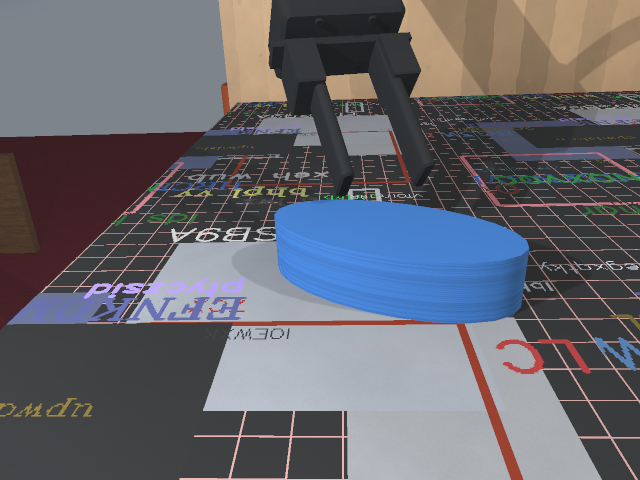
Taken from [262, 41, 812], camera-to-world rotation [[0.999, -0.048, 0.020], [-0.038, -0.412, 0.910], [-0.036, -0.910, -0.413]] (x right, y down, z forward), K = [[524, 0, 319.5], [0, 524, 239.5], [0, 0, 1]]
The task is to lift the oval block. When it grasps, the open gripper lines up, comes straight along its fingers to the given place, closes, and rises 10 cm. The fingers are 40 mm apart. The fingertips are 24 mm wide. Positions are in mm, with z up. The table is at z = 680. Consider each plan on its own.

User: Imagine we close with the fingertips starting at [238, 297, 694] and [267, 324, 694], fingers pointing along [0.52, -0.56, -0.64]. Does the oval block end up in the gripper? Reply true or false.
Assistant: false

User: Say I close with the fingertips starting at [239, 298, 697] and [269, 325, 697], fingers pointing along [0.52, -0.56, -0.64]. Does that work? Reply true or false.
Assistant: false
